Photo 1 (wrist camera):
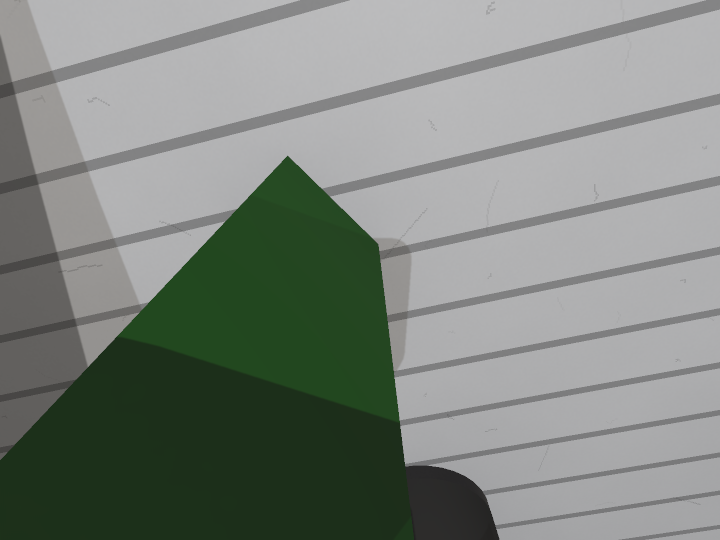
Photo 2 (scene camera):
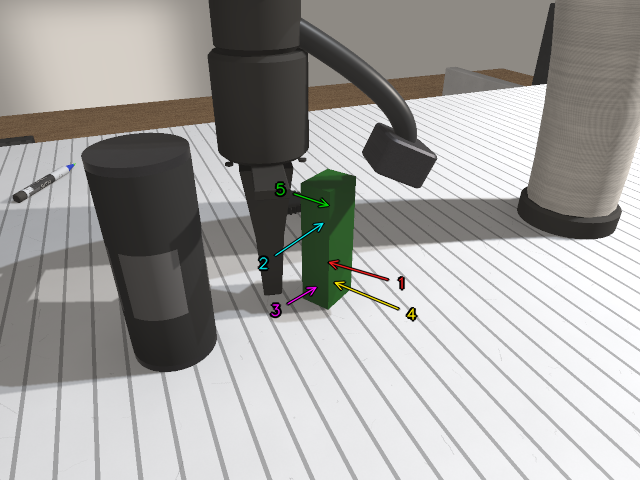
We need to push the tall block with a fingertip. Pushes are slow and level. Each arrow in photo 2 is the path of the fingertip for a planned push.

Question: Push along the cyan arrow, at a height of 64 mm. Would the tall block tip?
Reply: Yes
